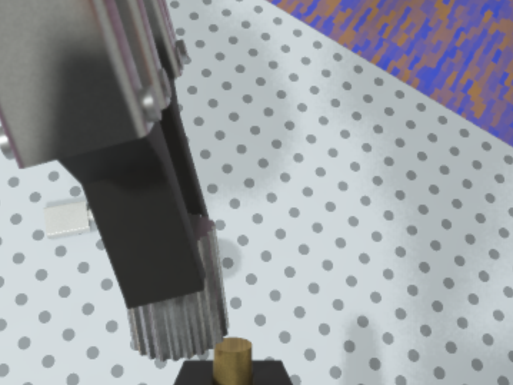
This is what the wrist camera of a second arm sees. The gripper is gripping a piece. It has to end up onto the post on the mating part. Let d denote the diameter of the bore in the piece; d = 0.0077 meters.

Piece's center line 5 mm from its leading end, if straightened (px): (180, 307)
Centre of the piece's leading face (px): (181, 333)
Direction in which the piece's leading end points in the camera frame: [0.13, 0.97, 0.21]
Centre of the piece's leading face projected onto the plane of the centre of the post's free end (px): (181, 349)

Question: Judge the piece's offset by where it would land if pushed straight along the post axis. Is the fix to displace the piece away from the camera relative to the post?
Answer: Yes

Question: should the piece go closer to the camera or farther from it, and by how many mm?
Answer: farther from the camera, 2.1 mm
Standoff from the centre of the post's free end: 3.0 mm
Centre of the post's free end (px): (232, 344)

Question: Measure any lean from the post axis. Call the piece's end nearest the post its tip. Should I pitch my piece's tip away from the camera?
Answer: No.

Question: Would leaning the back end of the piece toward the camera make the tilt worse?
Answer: Yes
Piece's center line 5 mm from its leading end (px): (177, 309)
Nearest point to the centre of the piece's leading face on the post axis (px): (232, 328)

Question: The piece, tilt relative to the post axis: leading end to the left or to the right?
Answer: Right

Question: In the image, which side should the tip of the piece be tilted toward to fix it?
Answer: Left
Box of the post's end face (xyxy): [213, 337, 252, 352]
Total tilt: 12 degrees
